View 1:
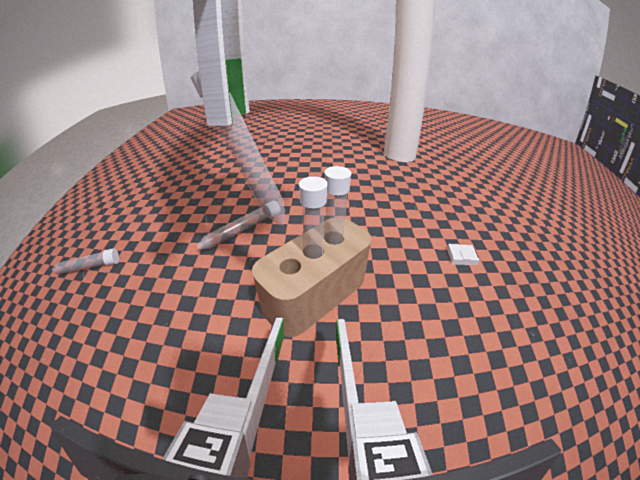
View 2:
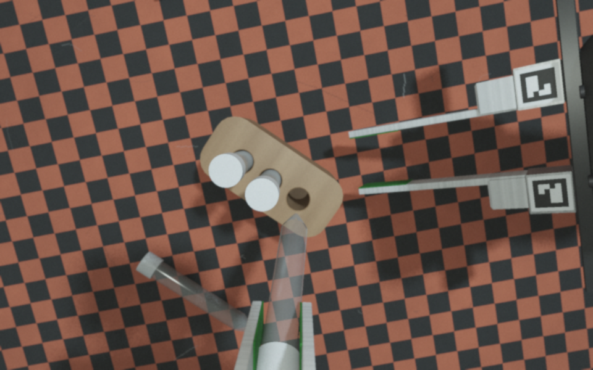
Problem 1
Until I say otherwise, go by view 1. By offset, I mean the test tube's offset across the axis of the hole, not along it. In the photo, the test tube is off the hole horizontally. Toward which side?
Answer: The left side
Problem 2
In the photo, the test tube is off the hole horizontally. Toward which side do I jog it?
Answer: The right side
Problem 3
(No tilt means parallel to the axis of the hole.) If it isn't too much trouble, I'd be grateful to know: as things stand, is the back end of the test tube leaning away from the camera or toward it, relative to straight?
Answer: Away
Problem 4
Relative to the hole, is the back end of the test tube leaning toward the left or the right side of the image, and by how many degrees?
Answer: Toward the left side, 21 degrees
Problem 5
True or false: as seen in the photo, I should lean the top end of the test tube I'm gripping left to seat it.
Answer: False
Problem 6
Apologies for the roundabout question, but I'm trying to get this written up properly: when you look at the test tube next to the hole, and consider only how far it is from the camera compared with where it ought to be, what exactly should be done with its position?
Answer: Move it closer to the camera
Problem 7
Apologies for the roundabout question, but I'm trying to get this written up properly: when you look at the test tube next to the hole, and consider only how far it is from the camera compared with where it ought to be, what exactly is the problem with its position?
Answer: It's too far from the camera
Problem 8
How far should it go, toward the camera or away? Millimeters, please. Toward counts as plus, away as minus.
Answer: +1.7 mm
